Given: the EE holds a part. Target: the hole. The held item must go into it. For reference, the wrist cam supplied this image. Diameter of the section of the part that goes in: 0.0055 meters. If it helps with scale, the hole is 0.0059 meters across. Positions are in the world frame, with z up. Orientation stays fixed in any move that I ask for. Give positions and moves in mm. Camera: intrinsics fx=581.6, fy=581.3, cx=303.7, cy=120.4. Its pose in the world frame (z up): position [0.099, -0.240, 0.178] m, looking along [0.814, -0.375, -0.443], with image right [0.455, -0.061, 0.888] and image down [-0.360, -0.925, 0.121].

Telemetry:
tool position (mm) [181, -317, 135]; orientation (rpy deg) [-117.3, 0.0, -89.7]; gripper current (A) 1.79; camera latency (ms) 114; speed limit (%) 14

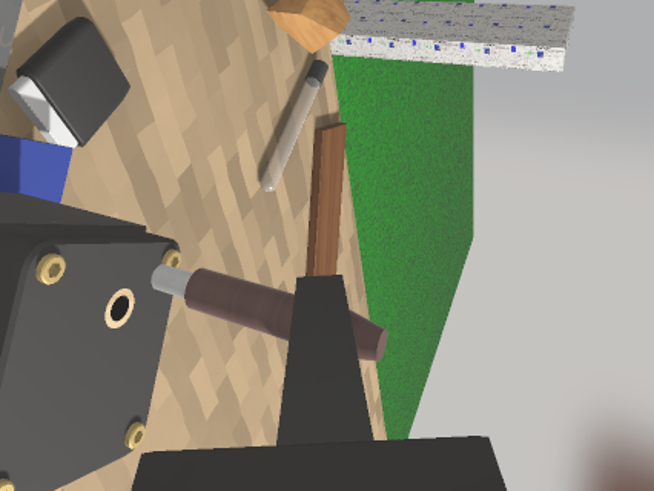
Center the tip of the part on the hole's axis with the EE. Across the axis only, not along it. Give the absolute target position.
[178, -327, 135]
